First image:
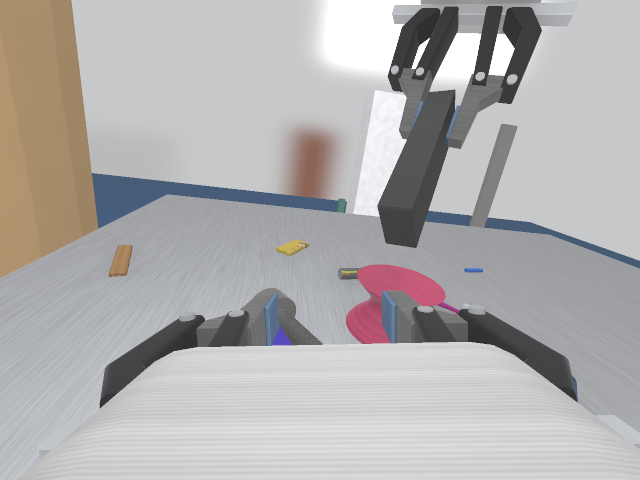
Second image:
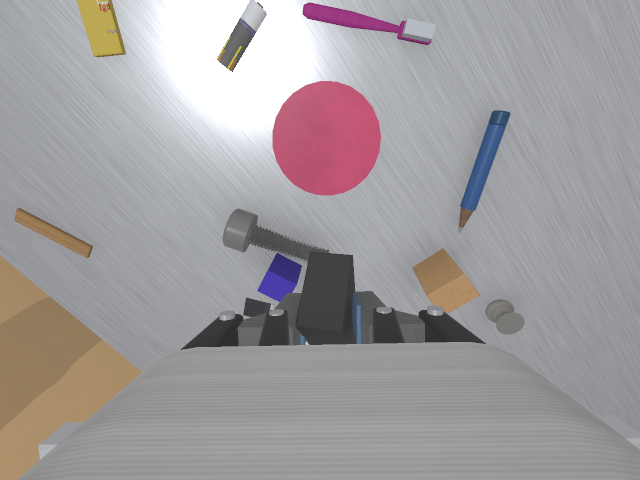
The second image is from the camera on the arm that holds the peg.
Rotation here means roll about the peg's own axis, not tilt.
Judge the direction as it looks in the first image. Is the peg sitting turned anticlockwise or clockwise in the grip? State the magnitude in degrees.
Anticlockwise, 10 deg
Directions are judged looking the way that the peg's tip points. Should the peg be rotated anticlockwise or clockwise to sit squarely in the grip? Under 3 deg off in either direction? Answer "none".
Anticlockwise
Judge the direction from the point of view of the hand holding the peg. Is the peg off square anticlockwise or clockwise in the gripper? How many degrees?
Clockwise, 10 deg
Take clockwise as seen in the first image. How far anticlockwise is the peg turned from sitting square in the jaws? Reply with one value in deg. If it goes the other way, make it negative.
+10
